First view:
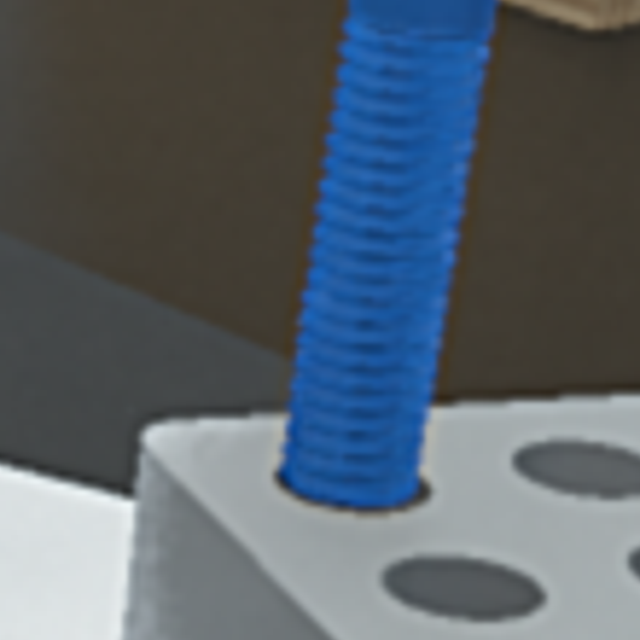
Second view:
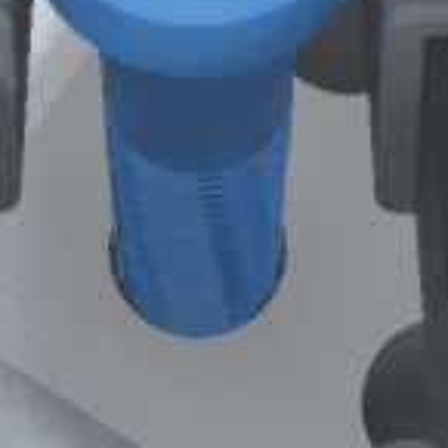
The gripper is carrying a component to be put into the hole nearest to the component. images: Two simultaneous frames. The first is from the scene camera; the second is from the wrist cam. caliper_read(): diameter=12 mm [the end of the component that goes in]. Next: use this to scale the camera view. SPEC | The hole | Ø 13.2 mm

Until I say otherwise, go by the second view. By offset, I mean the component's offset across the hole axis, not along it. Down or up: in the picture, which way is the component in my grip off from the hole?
down
